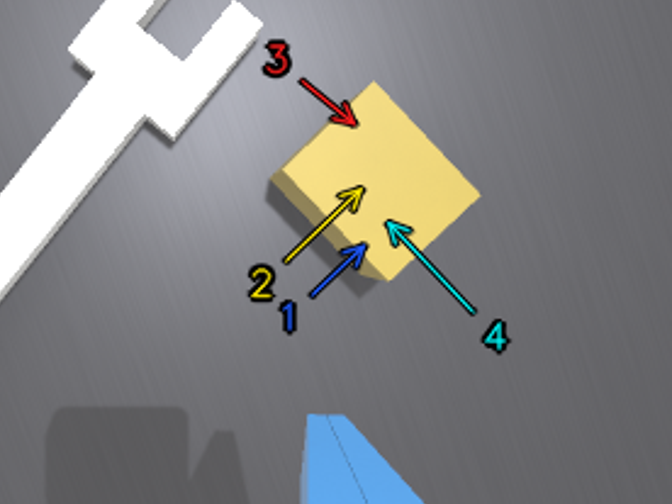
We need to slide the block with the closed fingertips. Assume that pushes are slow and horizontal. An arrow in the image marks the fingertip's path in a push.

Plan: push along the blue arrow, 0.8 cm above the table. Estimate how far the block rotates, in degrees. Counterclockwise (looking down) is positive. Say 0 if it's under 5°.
16
